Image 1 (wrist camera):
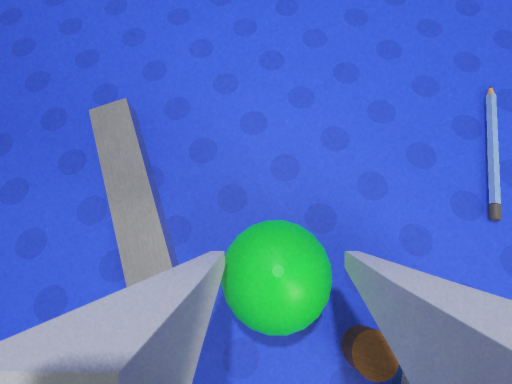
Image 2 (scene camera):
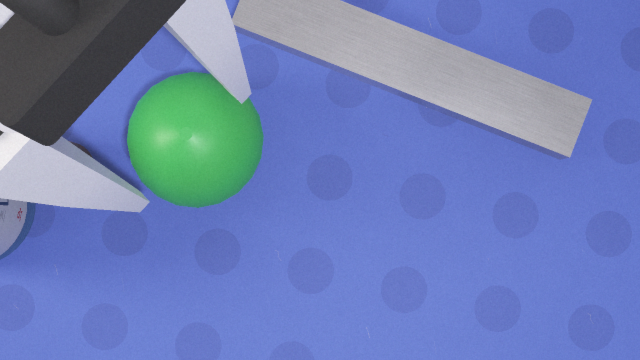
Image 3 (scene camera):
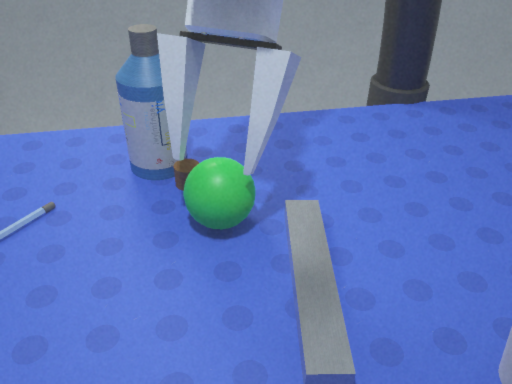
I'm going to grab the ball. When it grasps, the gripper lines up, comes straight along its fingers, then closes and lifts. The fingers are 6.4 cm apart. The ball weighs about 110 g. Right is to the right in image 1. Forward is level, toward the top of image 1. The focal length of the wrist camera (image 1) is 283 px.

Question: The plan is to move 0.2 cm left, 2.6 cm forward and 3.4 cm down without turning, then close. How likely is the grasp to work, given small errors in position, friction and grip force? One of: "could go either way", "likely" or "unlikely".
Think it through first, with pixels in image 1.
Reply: Open fingertips: (230, 224) and (324, 224)
Their height above the table: 3.4 cm
Way in: clear.
The fingers overlap it by 3.9 cm from their tips.
They meet a corner or a slope.
That's too steep for friction to hold.
Answer: unlikely

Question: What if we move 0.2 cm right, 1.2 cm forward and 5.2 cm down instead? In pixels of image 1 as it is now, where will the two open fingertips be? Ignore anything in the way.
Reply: (237, 248) and (326, 249)

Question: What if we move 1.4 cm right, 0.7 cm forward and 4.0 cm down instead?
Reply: (253, 254) and (348, 254)

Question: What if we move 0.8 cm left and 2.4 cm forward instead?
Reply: (212, 215) and (325, 215)
